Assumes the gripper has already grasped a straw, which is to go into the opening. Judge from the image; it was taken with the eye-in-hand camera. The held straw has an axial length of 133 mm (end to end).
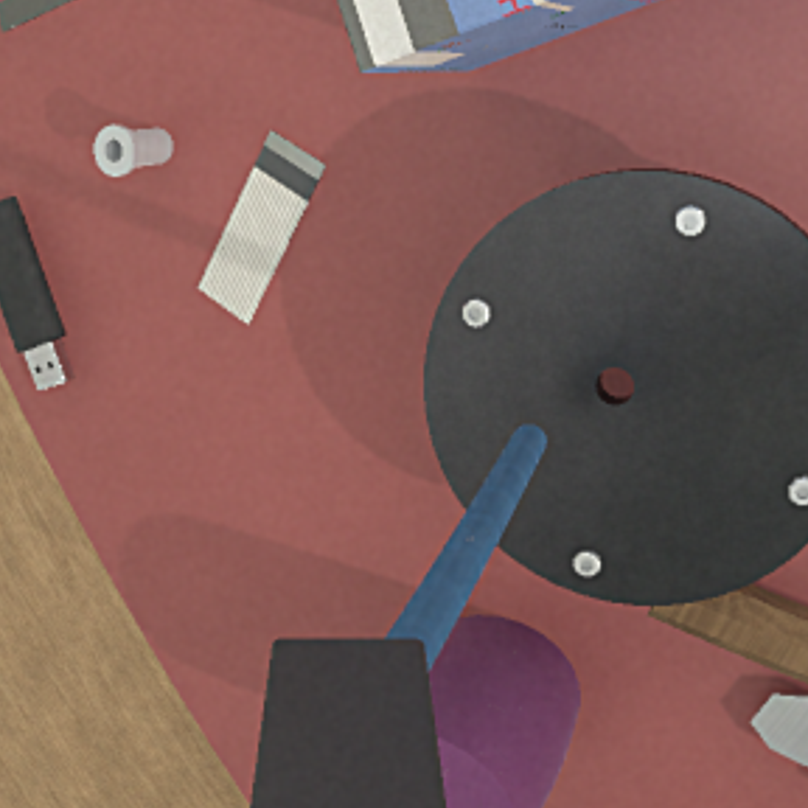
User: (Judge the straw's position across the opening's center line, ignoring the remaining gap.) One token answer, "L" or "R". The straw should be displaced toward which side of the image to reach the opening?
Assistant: R

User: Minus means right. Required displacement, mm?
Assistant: -11 mm

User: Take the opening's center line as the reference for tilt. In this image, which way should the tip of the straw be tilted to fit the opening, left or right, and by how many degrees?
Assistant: Right, 6 degrees

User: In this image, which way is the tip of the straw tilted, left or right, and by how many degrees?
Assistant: Left, 6 degrees

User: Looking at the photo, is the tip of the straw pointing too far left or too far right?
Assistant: It's pointing too far left.

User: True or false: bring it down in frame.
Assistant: False

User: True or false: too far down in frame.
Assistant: True

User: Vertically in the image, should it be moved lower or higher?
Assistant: Higher
